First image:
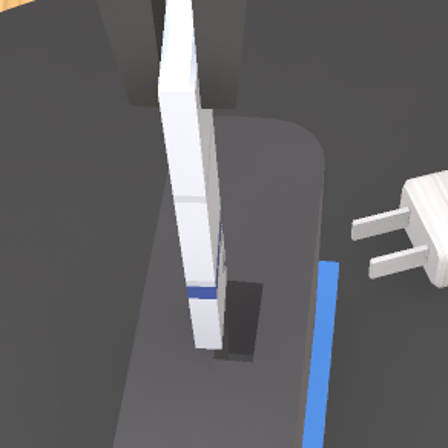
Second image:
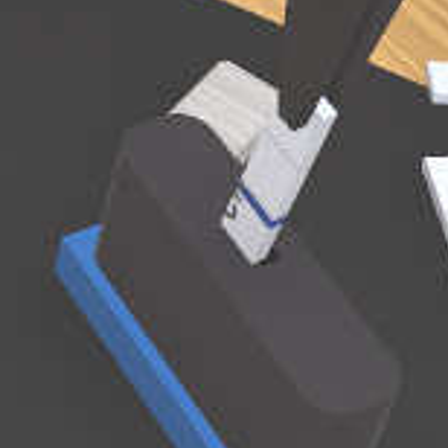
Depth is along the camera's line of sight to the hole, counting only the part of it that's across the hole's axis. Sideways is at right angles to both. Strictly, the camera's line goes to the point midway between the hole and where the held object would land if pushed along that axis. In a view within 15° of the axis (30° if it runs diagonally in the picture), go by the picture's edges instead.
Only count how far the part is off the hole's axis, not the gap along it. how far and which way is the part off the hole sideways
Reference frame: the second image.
3.1 mm left

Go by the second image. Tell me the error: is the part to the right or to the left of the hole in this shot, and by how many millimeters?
To the left, 3.1 millimeters

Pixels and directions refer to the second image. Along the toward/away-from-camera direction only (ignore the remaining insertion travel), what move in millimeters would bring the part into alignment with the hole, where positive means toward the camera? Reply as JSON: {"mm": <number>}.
{"mm": -3.7}

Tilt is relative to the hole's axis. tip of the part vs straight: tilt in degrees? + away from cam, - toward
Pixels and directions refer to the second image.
+4.6°

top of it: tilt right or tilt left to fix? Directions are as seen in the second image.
left

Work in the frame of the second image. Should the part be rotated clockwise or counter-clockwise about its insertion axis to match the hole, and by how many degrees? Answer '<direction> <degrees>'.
clockwise 3.8

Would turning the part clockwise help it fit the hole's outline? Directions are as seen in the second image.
Yes.
